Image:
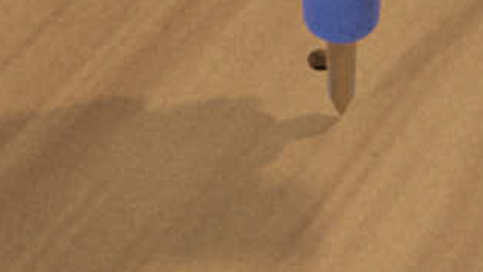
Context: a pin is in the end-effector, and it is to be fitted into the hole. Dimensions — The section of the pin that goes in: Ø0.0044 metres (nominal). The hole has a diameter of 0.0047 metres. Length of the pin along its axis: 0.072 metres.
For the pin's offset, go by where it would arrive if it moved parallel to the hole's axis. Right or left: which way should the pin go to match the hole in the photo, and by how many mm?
Left, 3 mm

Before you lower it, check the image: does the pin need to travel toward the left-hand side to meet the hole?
Yes

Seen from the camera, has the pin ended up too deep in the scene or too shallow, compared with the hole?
Too shallow

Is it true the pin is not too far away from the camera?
Yes

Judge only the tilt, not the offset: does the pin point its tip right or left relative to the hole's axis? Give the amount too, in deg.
0.0 deg

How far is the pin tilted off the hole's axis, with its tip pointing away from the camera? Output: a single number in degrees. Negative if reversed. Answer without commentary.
0.0

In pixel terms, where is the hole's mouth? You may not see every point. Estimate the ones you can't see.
(320, 59)

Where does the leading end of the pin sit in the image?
(341, 114)

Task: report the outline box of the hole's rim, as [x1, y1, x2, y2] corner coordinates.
[306, 48, 334, 71]

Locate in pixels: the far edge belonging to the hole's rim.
(320, 48)

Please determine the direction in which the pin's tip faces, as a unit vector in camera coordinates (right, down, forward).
[0.00, 0.51, 0.86]

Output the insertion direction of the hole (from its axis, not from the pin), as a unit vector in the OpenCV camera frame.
[0.00, 0.51, 0.86]

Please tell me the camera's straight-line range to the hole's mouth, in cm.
15.9 cm

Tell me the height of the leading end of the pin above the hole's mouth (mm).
1 mm

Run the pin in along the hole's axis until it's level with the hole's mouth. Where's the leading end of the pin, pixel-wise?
(341, 118)
